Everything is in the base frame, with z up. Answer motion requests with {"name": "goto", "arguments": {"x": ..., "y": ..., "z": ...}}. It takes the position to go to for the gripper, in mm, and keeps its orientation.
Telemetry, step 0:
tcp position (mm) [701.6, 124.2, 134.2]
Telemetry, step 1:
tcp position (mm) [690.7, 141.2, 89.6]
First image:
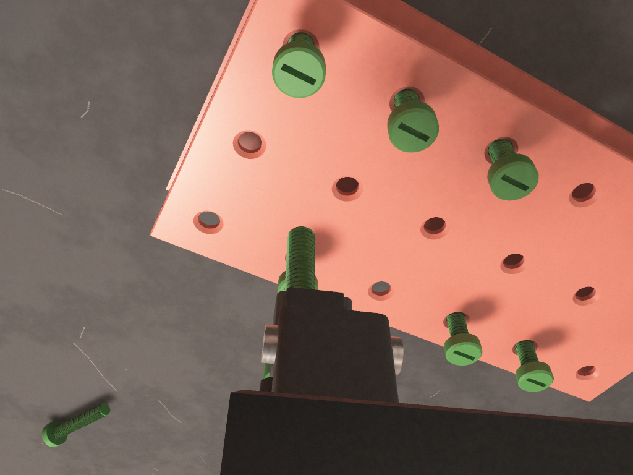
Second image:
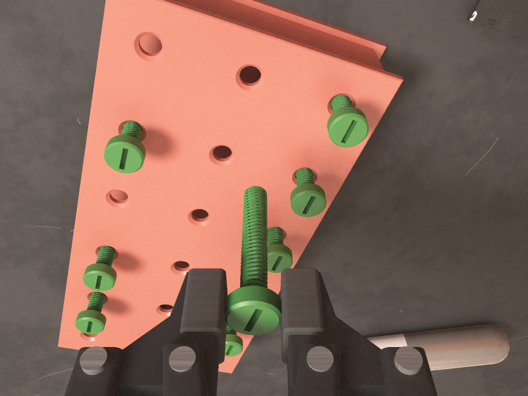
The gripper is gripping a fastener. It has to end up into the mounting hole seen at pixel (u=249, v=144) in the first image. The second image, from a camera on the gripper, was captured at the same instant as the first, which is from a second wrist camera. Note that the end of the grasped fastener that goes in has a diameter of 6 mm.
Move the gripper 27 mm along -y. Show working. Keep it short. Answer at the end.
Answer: Now at [690.7, 141.2, 89.6]
Move by [0.0, -27.0, 0.0]
x: 690.7 + 0.0 = 690.7
y: 141.2 - 27.0 = 114.2
z: 89.6 + 0.0 = 89.6
Answer: {"name": "goto", "arguments": {"x": 690.7, "y": 114.2, "z": 89.6}}

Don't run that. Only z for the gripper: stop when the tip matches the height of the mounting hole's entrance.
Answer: {"name": "goto", "arguments": {"x": 690.7, "y": 141.2, "z": 54.7}}
